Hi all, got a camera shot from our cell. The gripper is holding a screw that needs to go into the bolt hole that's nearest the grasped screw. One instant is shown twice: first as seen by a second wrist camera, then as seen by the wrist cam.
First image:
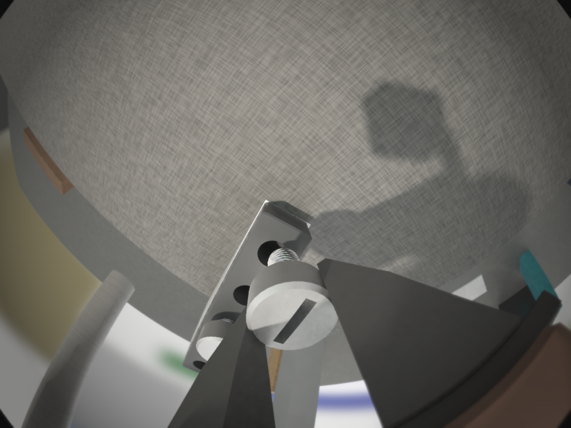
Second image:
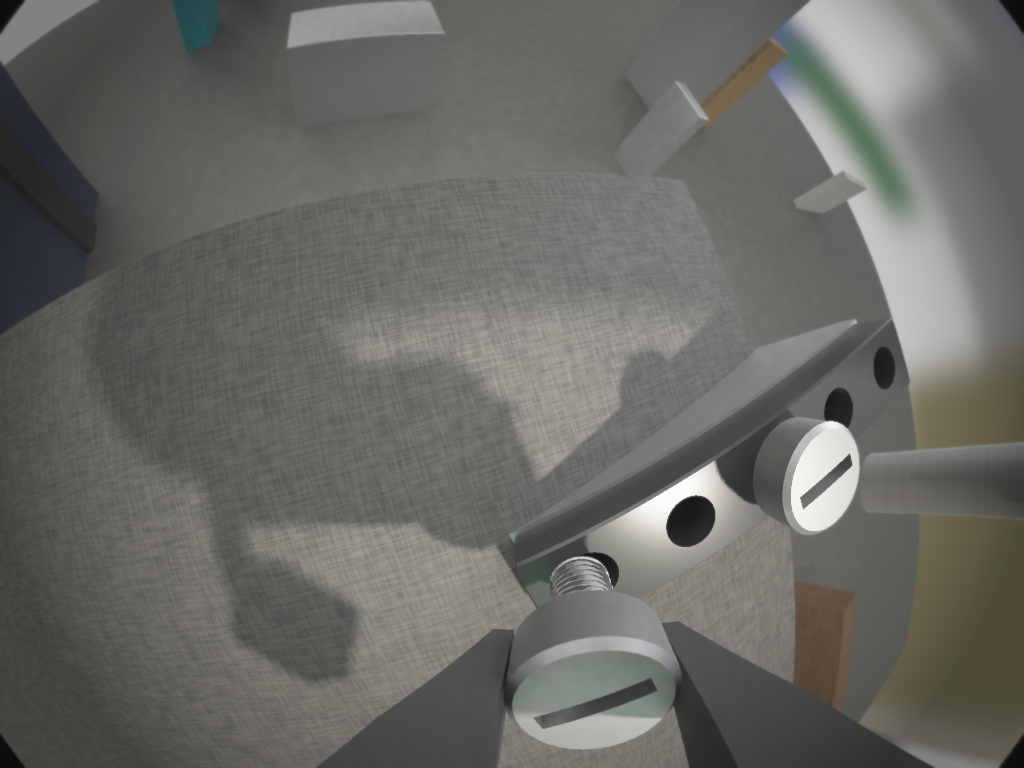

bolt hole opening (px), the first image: (272, 254)
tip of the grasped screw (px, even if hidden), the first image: (283, 261)
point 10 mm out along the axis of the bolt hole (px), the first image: (272, 261)
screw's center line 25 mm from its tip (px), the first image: (286, 282)
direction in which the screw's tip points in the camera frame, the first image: [-0.08, -0.23, 0.97]
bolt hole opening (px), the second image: (591, 577)
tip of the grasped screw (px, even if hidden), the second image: (579, 580)
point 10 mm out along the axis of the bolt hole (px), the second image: (596, 590)
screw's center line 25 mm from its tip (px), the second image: (585, 623)
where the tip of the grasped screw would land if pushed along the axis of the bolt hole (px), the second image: (576, 567)
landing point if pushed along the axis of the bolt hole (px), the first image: (283, 254)

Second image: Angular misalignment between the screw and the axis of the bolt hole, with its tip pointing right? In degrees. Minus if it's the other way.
4

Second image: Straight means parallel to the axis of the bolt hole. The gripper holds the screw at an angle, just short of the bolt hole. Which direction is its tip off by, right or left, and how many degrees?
Right, 4 degrees

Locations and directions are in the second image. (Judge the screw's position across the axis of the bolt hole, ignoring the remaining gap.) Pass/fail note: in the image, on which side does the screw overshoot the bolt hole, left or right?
Left

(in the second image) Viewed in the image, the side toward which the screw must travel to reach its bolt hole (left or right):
Right

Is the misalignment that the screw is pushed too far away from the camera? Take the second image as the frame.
No

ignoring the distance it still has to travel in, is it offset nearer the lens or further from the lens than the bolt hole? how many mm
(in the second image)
nearer the lens, 6 mm

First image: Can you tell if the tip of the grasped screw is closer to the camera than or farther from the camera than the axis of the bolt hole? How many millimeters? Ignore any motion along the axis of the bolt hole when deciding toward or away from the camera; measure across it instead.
0 mm
